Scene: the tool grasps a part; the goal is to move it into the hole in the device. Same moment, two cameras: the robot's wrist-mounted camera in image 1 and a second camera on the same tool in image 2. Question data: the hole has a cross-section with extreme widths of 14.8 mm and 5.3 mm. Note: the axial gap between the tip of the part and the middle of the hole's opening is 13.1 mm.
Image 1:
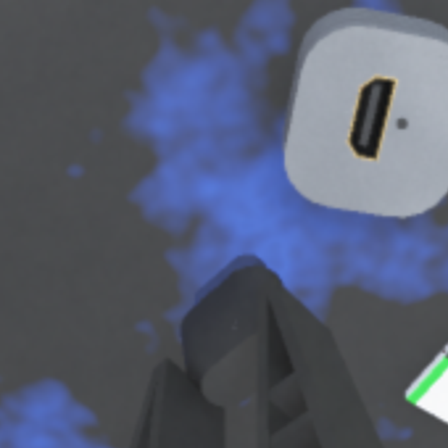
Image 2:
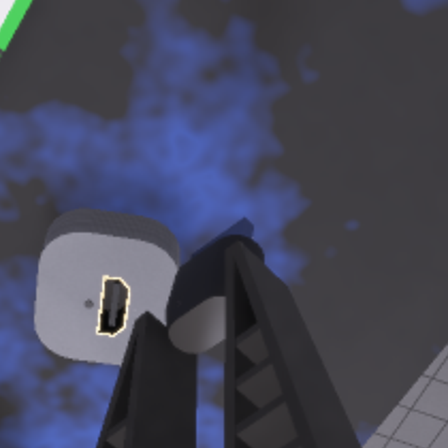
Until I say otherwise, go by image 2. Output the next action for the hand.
Tilt the part's rear end 7° to the right and 2° toward the viewer, pivoting on its tip. Turn it 38° anticlockwise, as seen from its rear end. Shift the part 22 mm to the left and 27 mm away from the viewer. Then slide it straight in.
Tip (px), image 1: (225, 281)
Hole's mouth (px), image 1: (370, 117)
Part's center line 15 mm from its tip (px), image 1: (236, 328)
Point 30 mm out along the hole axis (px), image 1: (388, 199)
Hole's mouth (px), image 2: (114, 307)
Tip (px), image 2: (225, 243)
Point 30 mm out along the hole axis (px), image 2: (100, 396)
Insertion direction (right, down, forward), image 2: [-0.02, -0.58, 0.81]
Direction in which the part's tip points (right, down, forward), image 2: [0.11, -0.60, 0.79]
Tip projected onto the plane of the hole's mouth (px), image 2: (225, 209)
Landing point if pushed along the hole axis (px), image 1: (227, 242)

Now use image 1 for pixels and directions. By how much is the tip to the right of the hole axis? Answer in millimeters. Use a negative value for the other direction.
-26

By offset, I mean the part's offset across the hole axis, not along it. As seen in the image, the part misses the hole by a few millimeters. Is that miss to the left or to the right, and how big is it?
To the left, 26 mm
